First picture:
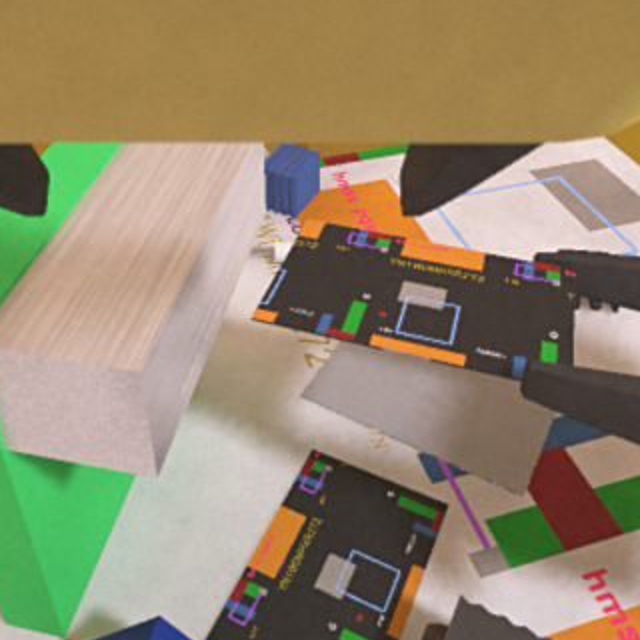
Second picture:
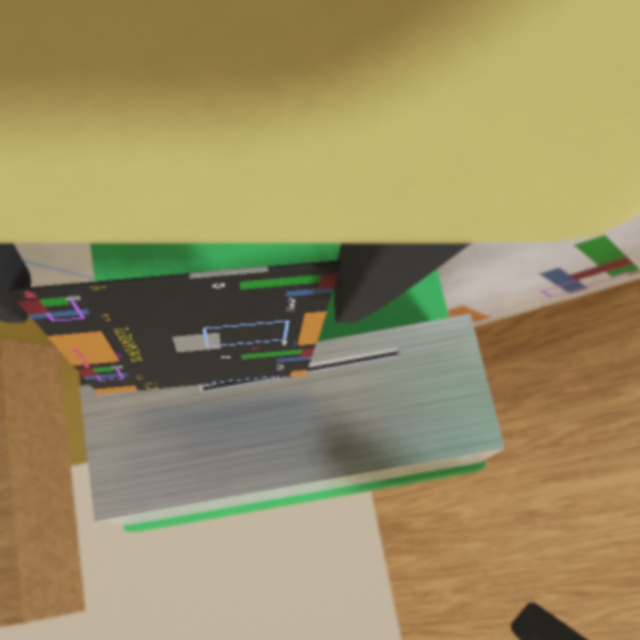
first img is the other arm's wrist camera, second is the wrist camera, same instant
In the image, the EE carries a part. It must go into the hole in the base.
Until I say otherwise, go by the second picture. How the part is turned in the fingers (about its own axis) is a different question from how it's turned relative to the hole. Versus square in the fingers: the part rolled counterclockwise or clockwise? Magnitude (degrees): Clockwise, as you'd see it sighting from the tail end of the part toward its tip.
5° counterclockwise
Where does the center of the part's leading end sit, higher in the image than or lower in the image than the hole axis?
lower
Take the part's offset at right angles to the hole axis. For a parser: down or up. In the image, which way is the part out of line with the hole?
down
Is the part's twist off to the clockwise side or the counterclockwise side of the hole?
clockwise
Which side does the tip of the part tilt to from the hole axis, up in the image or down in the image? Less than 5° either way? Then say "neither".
neither
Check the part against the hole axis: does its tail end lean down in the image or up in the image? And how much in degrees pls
1° up
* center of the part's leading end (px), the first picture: (281,264)
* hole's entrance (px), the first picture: (214,318)
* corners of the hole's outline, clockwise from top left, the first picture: (238,259), (238,262), (185,389), (185,386)
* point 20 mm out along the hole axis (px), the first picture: (282,328)
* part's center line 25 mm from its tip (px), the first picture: (360,281)
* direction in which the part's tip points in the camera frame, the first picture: [-0.95, -0.17, 0.27]
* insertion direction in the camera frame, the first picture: [-0.98, -0.11, 0.19]
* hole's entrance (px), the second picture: (299,370)
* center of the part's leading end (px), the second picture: (202,383)
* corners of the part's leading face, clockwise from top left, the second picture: (103,390), (300,372), (300,376), (103,394)
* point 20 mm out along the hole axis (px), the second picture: (296,354)
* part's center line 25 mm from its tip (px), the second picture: (197,361)
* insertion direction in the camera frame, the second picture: [0.10, 0.29, 0.95]
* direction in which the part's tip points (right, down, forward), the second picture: [0.00, 0.31, 0.95]
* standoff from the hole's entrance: 14 mm
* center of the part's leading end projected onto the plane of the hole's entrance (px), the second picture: (209,392)
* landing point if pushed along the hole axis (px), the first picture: (237,259)
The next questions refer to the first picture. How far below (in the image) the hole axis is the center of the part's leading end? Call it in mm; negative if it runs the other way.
-18
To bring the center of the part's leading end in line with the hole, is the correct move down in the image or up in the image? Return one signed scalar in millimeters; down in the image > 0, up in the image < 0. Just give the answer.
18
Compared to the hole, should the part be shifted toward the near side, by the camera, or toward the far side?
Toward the near side, 18 mm.
